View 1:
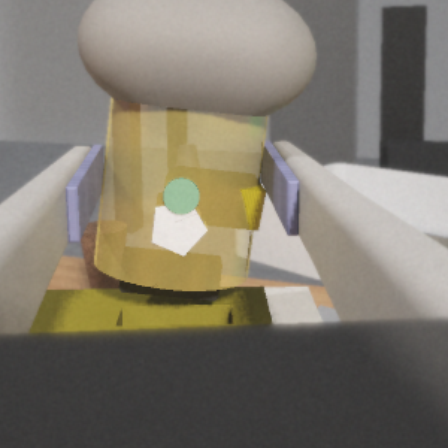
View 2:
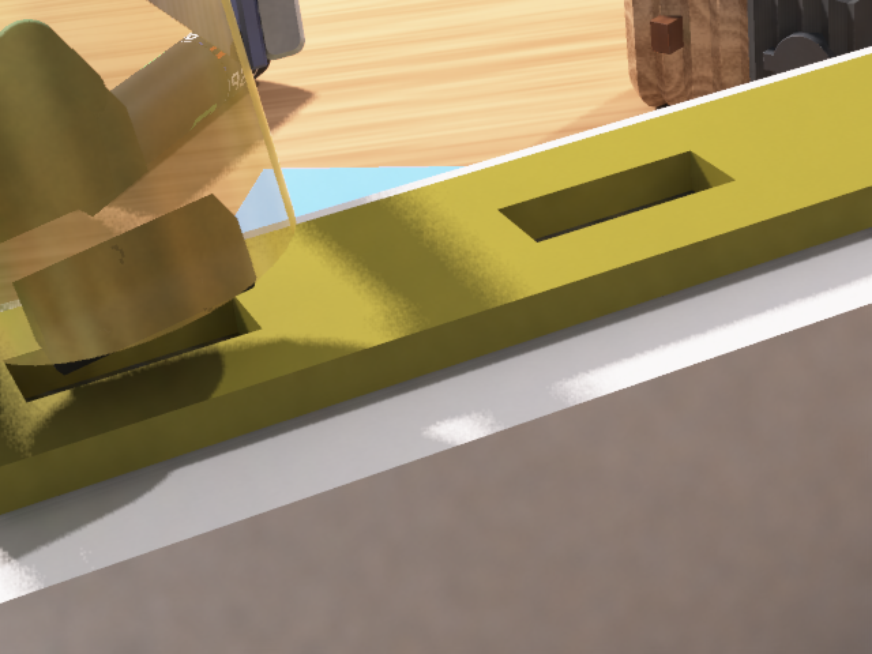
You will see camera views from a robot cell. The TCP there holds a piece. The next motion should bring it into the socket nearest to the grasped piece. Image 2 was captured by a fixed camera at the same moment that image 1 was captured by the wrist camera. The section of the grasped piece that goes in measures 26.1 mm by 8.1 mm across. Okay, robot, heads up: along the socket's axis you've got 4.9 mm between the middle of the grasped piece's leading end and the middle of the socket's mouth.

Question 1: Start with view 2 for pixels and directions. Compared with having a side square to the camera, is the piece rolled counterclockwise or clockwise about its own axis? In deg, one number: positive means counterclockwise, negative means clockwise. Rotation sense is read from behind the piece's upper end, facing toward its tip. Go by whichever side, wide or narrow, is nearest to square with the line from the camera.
10
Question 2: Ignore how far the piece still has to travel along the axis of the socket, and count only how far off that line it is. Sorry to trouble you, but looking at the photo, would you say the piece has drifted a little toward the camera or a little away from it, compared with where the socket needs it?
toward
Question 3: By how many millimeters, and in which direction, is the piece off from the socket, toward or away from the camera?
3 mm toward the camera
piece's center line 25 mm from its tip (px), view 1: (179, 199)
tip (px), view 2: (149, 317)
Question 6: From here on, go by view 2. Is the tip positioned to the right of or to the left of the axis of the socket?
right
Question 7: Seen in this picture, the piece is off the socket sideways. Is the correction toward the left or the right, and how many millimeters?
Toward the left, 3 mm
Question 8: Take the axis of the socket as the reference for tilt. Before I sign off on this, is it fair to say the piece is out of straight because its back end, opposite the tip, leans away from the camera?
No
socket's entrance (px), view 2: (132, 344)
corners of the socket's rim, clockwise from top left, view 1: (121, 306), (231, 304), (233, 323), (115, 326)
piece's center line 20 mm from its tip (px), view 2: (97, 175)
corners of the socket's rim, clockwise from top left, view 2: (2, 360), (230, 290), (262, 328), (26, 402)
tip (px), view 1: (168, 291)
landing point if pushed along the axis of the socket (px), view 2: (156, 352)
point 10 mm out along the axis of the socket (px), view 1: (174, 277)
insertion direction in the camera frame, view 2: [0.11, 0.86, 0.49]
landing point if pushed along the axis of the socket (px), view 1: (169, 308)
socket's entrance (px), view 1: (175, 314)
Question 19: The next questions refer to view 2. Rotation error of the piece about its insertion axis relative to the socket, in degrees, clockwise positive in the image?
-2
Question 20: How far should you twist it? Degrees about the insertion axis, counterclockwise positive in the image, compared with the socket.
-2
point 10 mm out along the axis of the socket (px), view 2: (117, 272)
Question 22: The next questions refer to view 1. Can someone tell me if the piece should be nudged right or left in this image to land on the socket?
It should be nudged right.
